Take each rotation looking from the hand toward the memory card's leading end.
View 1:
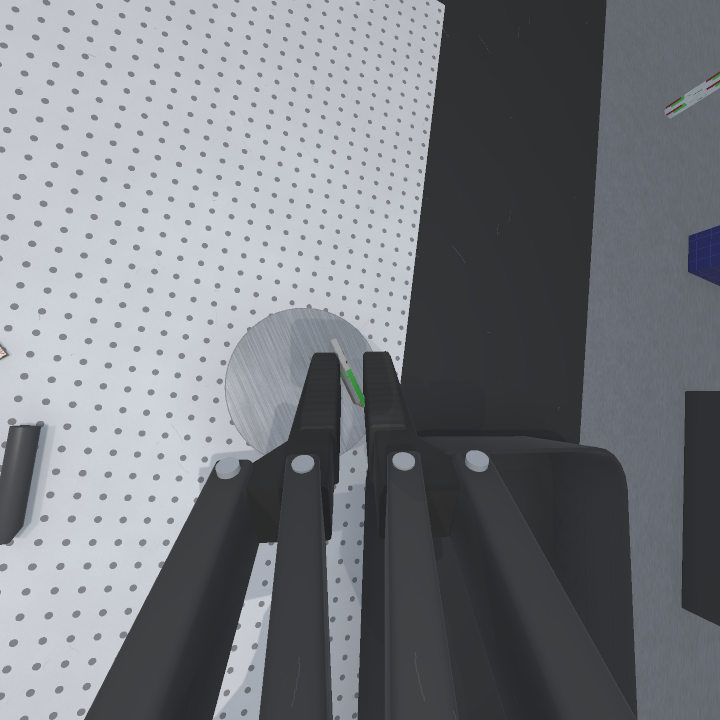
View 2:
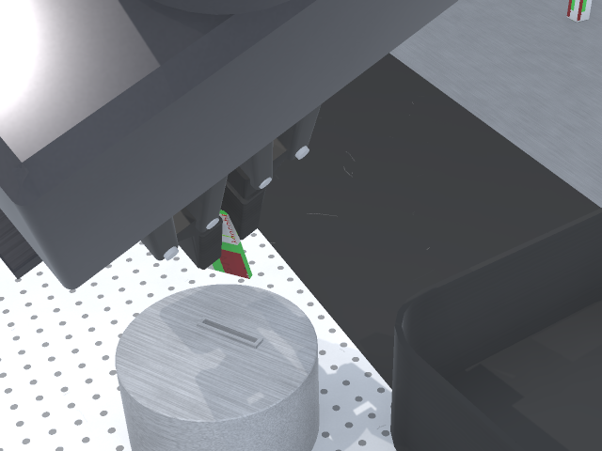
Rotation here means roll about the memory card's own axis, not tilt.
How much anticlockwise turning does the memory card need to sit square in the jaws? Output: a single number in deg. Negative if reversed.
-24.5
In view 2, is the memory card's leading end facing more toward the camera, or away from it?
Away
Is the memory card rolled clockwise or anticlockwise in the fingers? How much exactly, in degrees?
24.5° anticlockwise
